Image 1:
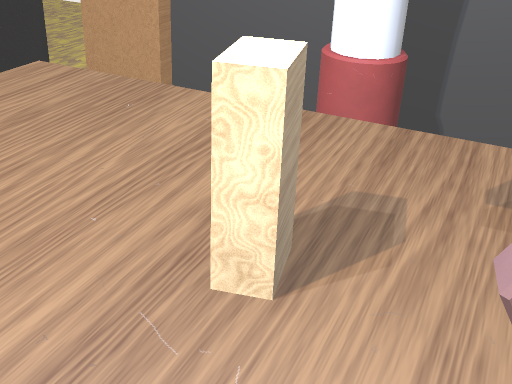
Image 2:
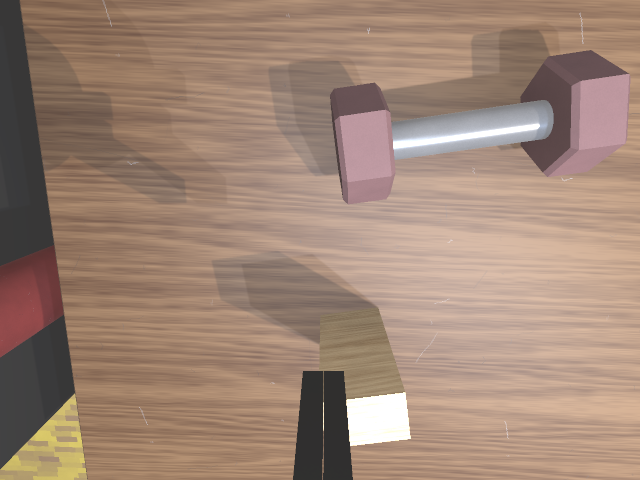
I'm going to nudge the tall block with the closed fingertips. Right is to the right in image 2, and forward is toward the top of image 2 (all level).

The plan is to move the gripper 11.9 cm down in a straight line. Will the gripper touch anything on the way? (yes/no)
no
